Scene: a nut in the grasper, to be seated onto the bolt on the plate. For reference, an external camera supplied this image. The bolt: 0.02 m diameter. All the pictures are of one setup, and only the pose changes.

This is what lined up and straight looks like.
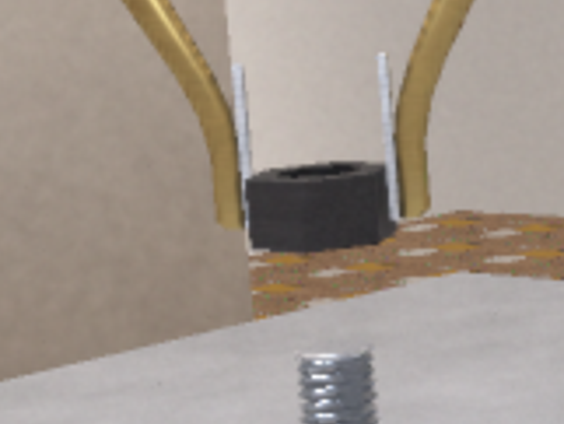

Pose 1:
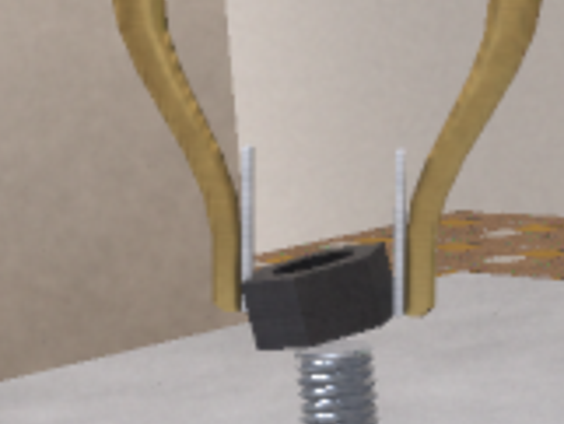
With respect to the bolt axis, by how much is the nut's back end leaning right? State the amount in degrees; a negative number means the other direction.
-9.2
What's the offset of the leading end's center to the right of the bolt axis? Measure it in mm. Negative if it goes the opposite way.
-1
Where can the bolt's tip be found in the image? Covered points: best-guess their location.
(333, 347)
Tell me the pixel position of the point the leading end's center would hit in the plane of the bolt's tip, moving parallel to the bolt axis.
(331, 352)

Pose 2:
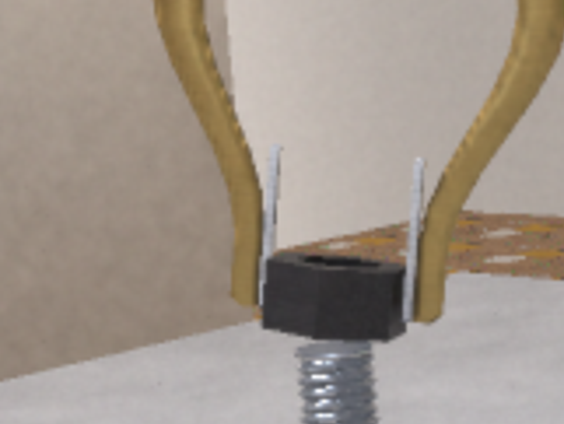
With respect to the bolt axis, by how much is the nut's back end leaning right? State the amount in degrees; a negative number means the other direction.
9.5
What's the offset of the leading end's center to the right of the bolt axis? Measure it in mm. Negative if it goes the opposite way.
0
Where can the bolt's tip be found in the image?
(333, 347)
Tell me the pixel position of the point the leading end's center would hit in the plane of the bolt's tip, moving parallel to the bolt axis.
(334, 344)

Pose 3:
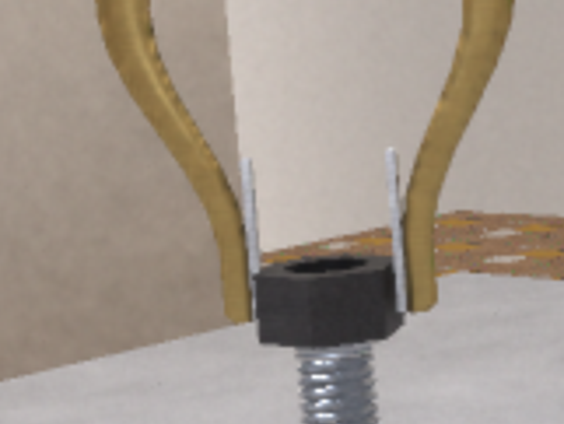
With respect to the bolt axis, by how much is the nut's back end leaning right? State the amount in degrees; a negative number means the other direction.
0.0
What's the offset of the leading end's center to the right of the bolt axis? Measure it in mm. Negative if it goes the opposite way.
0
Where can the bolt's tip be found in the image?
(333, 347)
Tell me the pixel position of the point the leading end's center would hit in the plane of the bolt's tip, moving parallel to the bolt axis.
(333, 346)
